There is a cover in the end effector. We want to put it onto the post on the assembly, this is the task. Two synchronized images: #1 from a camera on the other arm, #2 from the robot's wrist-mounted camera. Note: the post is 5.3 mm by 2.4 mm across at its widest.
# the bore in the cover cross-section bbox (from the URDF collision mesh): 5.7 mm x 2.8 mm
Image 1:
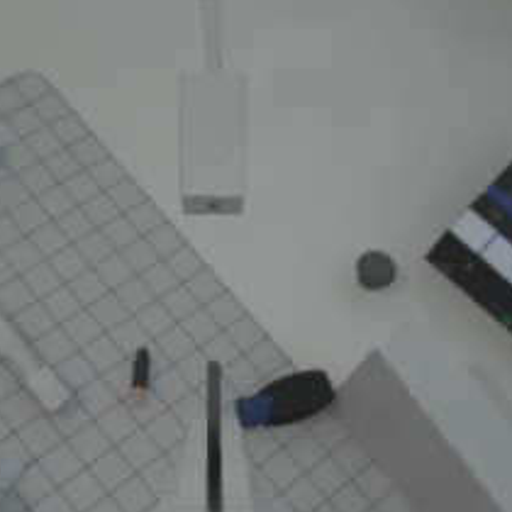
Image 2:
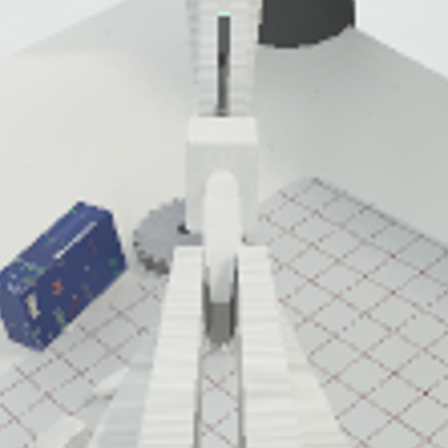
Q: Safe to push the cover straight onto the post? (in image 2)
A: Yes. It's lined up and straight, so guide it straight on.
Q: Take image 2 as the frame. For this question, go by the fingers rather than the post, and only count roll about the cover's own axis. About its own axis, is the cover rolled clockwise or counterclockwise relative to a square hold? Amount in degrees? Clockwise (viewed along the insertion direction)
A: 0°
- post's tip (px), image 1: [213, 361]
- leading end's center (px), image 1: [212, 206]
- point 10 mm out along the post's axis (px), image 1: [213, 308]
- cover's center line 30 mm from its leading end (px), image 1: [212, 44]
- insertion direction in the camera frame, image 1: [0.01, 1.00, 0.05]
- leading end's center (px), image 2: [222, 156]
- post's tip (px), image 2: [222, 123]
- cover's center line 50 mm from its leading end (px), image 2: [221, 238]
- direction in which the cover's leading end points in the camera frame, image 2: [0.01, -0.32, 0.95]
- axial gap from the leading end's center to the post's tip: 29 mm
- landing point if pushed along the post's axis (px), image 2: [222, 123]
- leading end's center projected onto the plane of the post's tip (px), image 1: [213, 361]
